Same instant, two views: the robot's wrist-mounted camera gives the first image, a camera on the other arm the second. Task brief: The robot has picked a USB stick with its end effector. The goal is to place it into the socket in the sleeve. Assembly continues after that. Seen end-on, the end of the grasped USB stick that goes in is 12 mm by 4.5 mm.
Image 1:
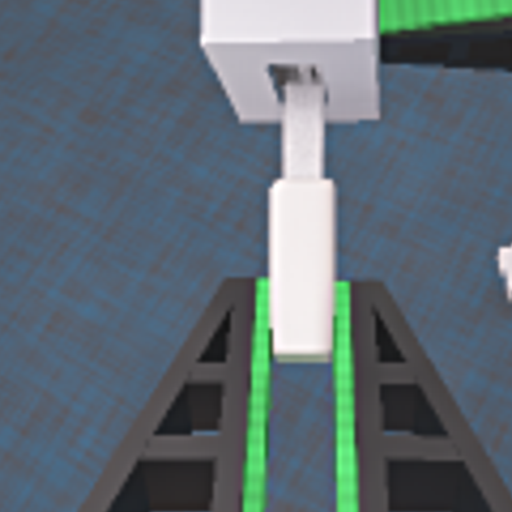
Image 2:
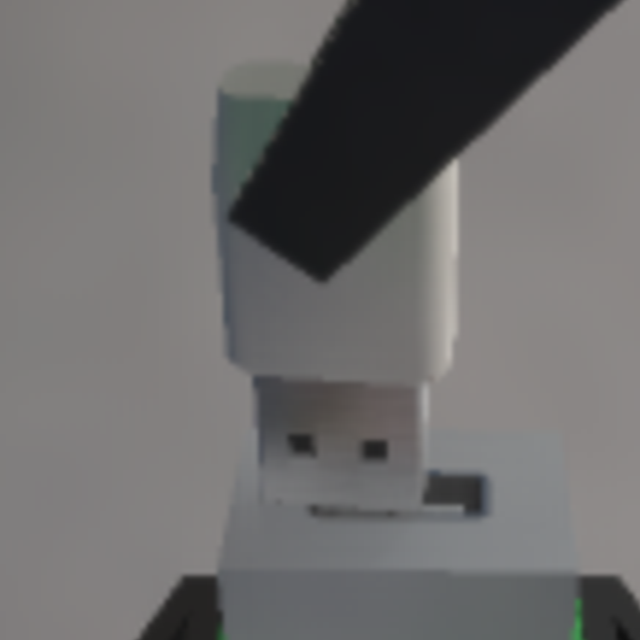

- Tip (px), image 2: (344, 492)
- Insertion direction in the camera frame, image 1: [0.02, -0.97, 0.23]
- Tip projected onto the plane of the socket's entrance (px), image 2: (344, 495)
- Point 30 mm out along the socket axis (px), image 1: (294, 340)
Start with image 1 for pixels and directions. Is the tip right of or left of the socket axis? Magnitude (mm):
0.6 mm right
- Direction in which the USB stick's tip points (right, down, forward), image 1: [0.01, -0.97, 0.24]
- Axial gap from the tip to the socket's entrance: 0.2 mm
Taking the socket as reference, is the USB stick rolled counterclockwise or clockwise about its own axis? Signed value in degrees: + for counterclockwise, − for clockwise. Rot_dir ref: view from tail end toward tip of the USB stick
-6
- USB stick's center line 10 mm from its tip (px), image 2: (341, 380)
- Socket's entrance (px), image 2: (400, 494)
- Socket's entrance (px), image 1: (299, 85)
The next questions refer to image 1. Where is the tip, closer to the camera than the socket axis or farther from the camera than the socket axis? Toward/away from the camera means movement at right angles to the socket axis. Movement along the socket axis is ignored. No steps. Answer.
Farther
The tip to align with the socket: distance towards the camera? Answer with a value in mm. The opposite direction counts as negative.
4.2
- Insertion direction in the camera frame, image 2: [0.00, 0.80, 0.60]
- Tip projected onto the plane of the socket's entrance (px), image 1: (304, 98)
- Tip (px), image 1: (304, 100)
